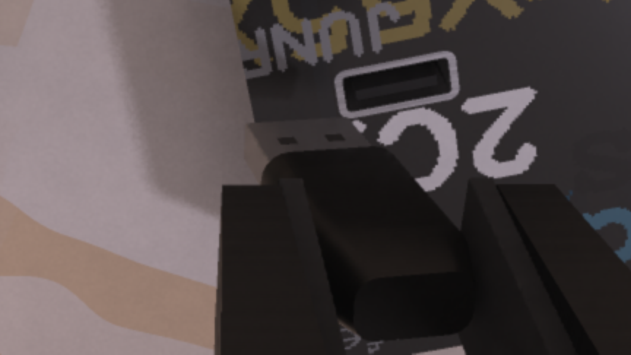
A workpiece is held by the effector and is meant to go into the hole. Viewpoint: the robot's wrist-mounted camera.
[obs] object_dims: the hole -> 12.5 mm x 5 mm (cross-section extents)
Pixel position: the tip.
(295, 137)
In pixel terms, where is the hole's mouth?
(397, 84)
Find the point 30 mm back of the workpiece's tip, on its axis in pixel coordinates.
(389, 270)
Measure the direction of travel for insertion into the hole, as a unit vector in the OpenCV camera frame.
[-0.02, -0.43, 0.90]
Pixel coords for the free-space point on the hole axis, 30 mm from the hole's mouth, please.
(465, 249)
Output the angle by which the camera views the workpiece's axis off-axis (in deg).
28°
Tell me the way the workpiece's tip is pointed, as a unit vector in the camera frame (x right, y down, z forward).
[-0.15, -0.26, 0.96]
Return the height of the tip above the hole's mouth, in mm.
7.2 mm
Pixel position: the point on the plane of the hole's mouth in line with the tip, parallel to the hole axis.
(287, 103)
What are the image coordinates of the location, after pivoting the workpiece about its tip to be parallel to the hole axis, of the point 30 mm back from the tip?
(343, 323)
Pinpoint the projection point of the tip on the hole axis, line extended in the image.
(411, 118)
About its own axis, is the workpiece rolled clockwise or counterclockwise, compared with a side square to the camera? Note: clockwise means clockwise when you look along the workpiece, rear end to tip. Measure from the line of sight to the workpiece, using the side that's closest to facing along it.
Clockwise
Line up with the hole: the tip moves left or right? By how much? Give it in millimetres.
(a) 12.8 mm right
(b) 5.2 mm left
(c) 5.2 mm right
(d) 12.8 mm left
a
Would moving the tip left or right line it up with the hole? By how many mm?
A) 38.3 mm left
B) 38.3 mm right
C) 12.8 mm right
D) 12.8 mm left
C
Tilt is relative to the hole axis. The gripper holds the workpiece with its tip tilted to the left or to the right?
The tip is tilted to the left.
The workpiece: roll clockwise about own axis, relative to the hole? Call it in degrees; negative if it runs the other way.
13
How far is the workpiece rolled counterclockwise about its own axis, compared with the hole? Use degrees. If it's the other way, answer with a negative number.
-13
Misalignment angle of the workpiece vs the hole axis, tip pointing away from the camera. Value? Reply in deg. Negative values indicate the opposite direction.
7
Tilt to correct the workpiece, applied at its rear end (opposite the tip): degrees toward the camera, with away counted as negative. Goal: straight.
-7°
